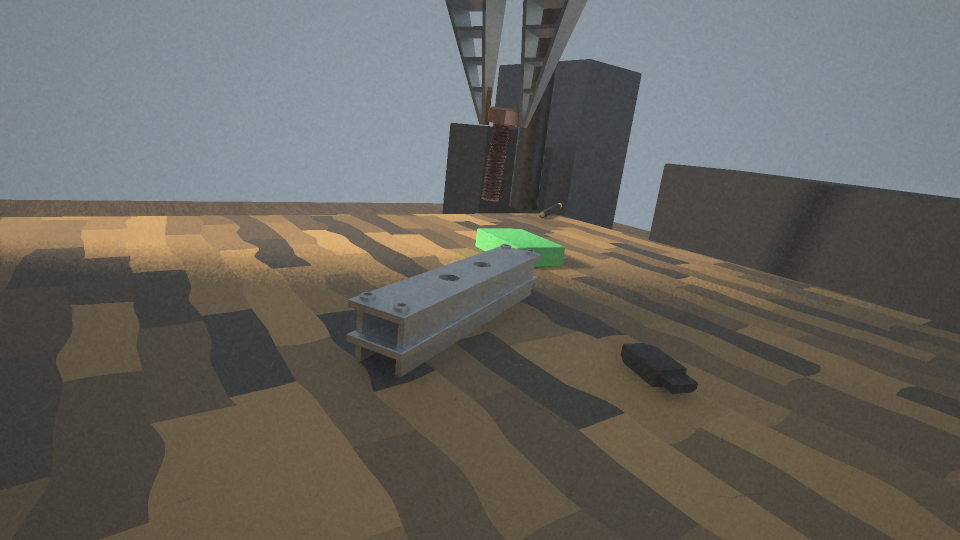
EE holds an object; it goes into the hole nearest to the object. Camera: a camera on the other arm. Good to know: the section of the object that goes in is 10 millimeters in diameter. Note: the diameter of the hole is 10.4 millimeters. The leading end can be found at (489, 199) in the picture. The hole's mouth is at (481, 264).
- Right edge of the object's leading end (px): (498, 201)
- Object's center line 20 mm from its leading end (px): (496, 162)
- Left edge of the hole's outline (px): (472, 263)
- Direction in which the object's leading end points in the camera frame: [-0.16, 0.95, 0.28]
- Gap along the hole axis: 36 mm
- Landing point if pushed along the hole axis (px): (482, 264)
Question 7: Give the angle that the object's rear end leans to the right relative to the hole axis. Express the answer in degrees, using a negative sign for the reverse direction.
2.6
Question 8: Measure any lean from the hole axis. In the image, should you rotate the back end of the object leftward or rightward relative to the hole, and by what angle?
Leftward, 2.6°
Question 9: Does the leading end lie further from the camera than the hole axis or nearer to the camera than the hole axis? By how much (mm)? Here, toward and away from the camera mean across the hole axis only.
1 mm further
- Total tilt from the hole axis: 2.7°
